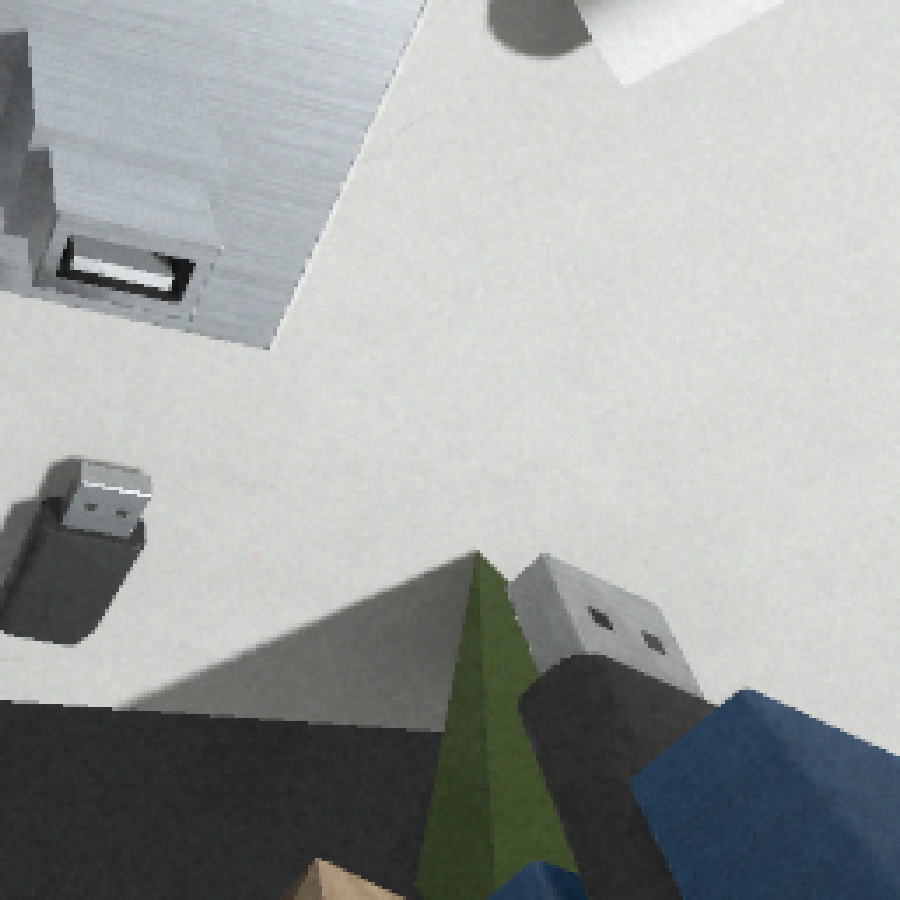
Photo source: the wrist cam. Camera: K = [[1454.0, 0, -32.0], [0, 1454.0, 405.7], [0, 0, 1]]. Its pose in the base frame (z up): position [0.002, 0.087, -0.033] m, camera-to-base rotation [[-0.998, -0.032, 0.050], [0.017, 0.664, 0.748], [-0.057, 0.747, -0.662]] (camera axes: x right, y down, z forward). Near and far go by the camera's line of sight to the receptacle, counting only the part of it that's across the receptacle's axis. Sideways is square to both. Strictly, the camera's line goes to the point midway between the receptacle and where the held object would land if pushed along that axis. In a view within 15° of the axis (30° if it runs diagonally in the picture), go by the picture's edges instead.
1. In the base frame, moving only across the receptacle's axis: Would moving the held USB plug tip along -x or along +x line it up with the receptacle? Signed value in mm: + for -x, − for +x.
-33.5

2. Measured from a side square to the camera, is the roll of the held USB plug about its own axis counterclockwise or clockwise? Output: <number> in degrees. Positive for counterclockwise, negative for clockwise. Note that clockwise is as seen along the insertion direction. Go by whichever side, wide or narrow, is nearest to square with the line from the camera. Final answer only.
31.3

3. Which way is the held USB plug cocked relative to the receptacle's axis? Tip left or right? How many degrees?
0.9 degrees right

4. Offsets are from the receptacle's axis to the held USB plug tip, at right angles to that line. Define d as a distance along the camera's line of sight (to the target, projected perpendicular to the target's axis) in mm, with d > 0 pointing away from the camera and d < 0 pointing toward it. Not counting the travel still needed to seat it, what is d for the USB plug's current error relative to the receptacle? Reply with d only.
22.8

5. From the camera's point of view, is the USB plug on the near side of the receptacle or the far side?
The far side.

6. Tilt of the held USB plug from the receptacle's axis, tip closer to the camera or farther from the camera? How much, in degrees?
1.2 degrees closer

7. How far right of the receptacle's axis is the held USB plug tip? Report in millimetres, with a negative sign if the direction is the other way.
26.8

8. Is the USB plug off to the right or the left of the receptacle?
It's off to the right.

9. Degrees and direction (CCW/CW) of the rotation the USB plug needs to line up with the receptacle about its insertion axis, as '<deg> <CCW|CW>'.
14.0 CCW

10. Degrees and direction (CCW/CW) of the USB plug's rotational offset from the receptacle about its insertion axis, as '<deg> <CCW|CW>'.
14.0 CW

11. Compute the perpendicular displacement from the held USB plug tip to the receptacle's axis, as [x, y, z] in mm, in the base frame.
[33.5, -10.9, -0.4]

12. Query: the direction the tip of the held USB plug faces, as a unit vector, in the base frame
[0.05, 0.19, -0.98]

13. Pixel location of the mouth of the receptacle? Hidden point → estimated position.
(125, 269)

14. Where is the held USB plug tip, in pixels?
(581, 595)

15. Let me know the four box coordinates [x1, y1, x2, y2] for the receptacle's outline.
[54, 232, 197, 304]

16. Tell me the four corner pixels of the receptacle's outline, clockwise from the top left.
(69, 232), (197, 262), (180, 304), (54, 276)

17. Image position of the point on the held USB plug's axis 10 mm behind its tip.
(626, 693)

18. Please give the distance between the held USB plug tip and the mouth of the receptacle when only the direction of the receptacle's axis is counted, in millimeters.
32.0

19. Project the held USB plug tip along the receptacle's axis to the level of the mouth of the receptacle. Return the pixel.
(468, 364)

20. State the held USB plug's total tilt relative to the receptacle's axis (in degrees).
1.5
